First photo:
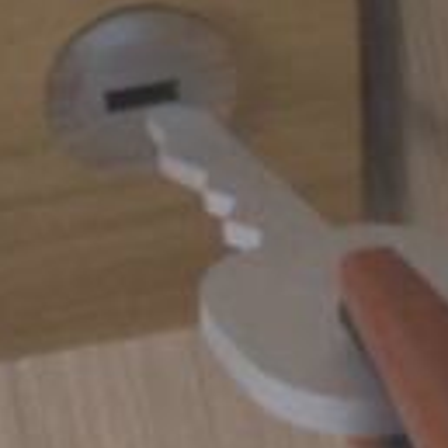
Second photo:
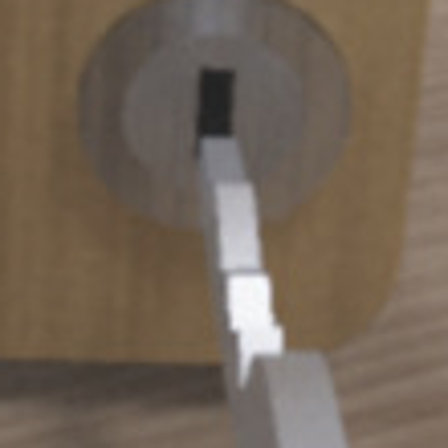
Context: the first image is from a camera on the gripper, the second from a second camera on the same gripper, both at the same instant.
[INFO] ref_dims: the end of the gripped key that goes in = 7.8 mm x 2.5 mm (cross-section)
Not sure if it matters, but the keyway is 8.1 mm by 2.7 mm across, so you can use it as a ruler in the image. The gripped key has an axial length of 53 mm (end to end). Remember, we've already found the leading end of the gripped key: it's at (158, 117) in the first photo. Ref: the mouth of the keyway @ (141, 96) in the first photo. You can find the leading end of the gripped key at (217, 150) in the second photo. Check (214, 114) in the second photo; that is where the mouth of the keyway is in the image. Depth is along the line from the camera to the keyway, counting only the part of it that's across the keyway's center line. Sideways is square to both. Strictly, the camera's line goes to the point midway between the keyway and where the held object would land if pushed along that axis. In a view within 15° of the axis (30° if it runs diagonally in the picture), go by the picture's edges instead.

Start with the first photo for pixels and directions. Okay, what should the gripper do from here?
Tilt the gripped key's rear end 5 degrees left, pivoting on its leading end. Then slide it straight in.
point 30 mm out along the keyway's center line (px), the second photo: (237, 369)
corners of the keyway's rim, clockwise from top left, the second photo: (199, 67), (236, 68), (229, 161), (193, 160)
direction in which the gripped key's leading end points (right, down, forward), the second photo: [-0.06, -0.47, 0.88]
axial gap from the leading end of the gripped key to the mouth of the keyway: 5.0 mm
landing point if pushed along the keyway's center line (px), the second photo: (214, 114)
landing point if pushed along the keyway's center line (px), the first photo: (141, 95)
